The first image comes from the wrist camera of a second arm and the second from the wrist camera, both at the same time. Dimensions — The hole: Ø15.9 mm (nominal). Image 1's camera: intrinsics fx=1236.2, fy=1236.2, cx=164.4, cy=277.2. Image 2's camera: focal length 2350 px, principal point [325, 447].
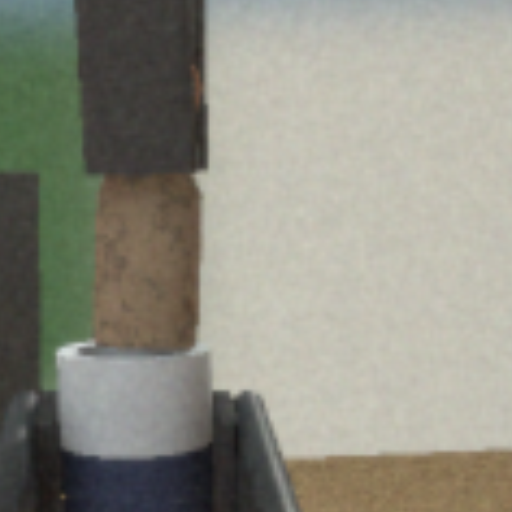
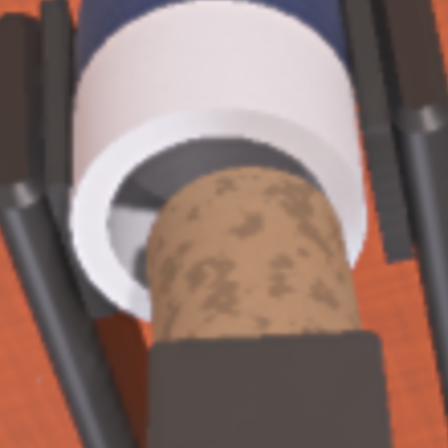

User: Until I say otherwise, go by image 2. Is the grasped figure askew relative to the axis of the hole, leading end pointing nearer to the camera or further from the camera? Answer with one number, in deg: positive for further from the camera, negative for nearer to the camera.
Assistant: 3.7

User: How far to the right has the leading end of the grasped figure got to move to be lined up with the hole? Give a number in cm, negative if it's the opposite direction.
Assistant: -0.2

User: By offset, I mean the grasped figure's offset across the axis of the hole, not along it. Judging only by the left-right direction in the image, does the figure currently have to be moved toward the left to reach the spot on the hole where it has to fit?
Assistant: Yes

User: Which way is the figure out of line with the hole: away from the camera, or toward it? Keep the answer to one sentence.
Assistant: It is out of line away from the camera.

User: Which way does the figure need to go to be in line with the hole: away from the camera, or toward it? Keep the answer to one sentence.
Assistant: It needs to go toward the camera.

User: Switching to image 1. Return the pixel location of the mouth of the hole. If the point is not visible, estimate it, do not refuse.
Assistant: [134, 348]

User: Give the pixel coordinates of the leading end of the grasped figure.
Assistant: [145, 345]

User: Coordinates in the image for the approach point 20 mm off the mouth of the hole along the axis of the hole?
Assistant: [129, 200]

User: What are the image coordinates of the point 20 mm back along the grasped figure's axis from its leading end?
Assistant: [149, 195]

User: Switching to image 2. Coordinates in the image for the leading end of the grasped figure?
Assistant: [244, 245]

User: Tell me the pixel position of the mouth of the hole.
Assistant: [219, 225]

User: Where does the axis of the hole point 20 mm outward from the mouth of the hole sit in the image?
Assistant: [228, 425]

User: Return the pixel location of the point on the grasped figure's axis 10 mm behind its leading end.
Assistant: [257, 334]

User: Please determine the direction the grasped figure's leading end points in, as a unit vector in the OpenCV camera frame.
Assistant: [-0.11, -0.66, 0.74]

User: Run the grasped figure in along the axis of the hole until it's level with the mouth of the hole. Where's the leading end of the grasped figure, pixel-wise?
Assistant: [244, 239]

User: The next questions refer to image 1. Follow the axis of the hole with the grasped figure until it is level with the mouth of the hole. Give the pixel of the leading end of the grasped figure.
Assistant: [145, 350]
